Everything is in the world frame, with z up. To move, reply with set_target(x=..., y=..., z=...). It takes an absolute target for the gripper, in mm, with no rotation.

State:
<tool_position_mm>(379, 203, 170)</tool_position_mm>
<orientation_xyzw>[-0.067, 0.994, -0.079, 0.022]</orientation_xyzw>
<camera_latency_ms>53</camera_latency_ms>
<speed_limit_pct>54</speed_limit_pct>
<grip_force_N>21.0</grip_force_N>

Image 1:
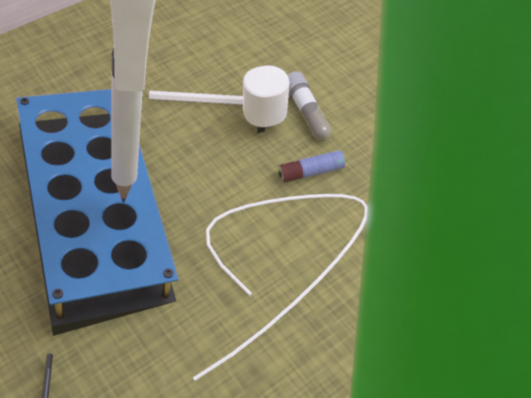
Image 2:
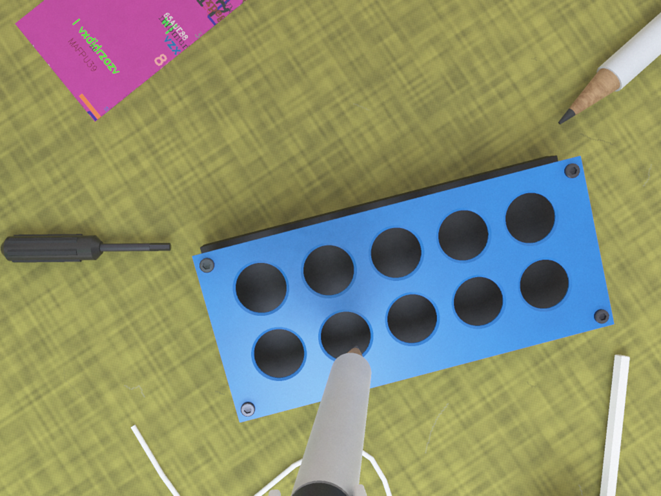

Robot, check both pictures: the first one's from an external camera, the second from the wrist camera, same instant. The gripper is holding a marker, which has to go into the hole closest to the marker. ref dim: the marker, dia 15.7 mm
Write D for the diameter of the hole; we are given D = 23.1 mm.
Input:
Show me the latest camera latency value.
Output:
53 ms

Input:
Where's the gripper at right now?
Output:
(379, 203, 170)
